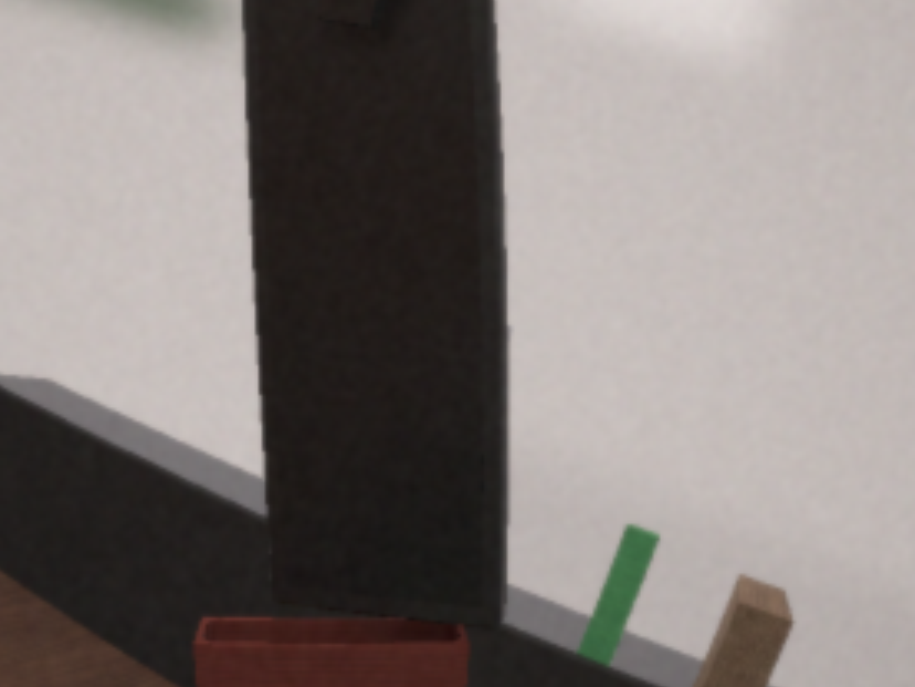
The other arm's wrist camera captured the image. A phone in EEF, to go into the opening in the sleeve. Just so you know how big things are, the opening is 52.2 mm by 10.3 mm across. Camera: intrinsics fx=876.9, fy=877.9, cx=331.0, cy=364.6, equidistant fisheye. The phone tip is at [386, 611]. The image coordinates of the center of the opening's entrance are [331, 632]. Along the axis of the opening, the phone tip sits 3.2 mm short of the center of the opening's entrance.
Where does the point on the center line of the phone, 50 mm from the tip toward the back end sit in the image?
[379, 372]
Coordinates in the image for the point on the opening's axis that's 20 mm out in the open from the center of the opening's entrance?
[331, 541]
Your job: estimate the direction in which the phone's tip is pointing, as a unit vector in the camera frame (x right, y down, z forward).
[0.04, 0.99, 0.16]
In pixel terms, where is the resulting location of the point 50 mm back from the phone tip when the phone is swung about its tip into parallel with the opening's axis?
[390, 372]
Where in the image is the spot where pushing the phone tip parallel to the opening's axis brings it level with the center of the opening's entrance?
[385, 625]
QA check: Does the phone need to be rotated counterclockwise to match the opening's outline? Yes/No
Yes
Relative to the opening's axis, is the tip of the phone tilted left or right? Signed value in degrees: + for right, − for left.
2
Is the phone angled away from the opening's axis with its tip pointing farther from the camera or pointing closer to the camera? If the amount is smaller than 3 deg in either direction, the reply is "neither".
neither
